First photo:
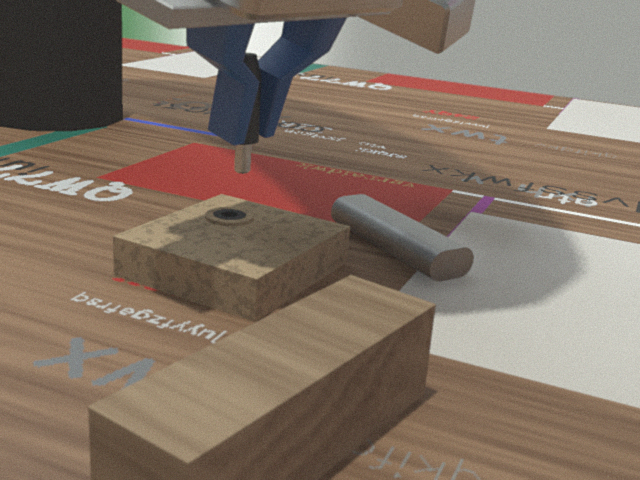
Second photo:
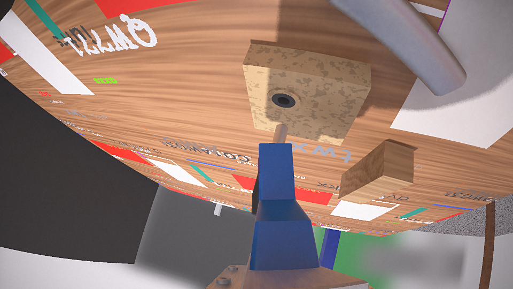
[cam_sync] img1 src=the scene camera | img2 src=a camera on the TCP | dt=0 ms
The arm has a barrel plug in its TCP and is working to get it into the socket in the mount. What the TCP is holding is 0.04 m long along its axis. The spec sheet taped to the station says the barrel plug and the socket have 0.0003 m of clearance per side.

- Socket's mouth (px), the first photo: (229, 214)
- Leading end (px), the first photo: (242, 172)
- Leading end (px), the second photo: (282, 125)
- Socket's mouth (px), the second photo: (283, 100)
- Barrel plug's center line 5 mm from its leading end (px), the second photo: (280, 135)
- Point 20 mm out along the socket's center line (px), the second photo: (274, 137)
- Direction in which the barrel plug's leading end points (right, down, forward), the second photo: [0.26, -0.90, 0.36]
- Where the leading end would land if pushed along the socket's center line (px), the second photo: (289, 98)
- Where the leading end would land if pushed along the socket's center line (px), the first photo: (240, 214)
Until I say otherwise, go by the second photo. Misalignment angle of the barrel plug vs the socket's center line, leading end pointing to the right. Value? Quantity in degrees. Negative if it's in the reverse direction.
0
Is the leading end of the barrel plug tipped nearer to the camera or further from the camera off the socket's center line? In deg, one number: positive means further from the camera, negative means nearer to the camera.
0
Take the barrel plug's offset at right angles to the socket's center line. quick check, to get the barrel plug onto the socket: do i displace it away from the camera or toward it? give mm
away from the camera, 3.2 mm
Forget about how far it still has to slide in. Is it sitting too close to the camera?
Yes
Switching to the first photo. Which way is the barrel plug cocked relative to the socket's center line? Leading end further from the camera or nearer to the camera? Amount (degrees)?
0°
